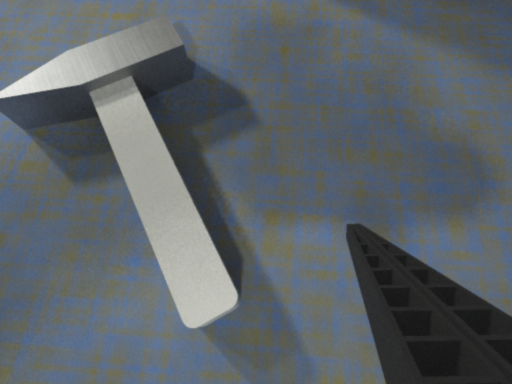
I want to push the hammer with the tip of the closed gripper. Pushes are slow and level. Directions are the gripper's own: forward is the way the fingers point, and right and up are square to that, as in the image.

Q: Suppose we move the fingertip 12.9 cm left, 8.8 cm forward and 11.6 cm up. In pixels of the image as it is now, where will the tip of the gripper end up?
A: (134, 26)

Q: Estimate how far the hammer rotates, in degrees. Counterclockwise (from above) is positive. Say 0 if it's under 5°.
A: 47

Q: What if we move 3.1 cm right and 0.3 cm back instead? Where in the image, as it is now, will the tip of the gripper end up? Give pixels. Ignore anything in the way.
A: (418, 231)

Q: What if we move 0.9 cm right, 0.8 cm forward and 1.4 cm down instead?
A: (364, 248)
